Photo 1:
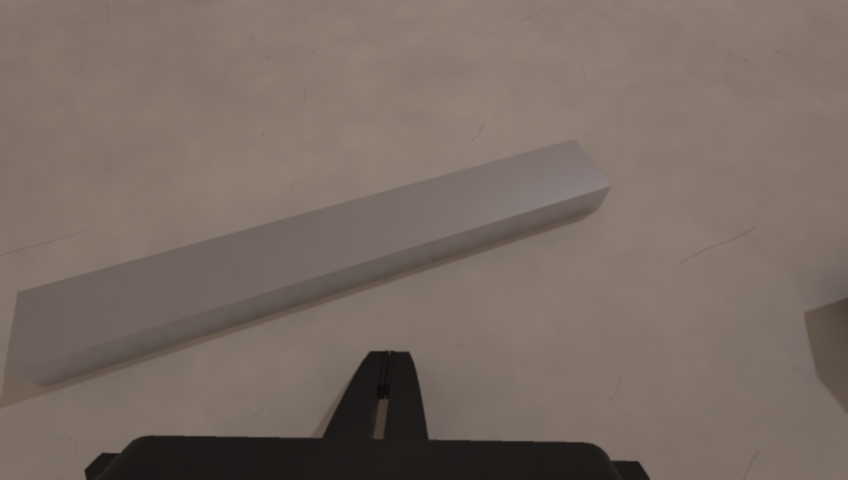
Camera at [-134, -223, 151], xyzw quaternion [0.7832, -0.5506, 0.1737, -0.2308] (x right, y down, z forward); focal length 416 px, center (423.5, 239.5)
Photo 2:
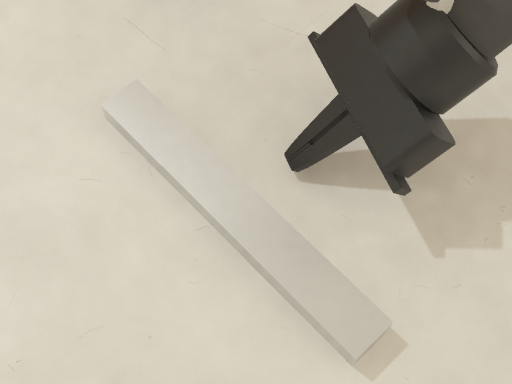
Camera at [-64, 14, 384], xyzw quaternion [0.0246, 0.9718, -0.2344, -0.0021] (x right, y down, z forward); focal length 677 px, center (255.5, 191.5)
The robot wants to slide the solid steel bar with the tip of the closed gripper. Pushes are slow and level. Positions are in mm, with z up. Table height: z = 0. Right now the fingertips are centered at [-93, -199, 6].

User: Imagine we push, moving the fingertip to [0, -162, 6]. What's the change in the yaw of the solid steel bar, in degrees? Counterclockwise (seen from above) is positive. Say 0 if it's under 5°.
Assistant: 27

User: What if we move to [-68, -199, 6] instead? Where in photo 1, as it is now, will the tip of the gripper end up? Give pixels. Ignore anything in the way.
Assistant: [414, 296]
